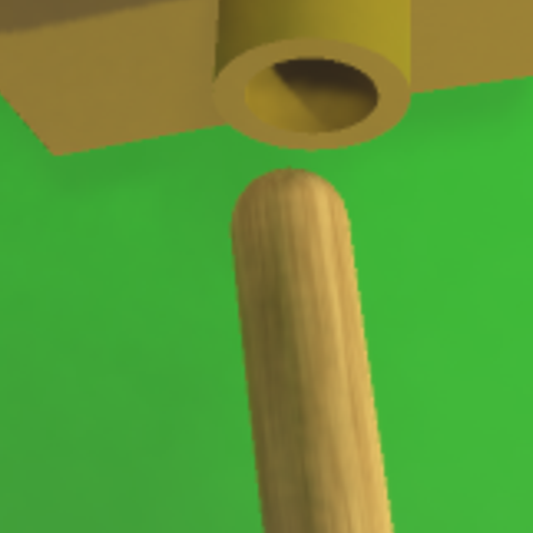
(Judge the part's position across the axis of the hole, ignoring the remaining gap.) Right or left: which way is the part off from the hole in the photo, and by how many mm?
Left, 2 mm

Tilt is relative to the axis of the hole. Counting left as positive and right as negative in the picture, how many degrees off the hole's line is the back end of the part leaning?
-7°

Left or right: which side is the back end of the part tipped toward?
Right

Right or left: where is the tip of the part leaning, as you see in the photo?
left
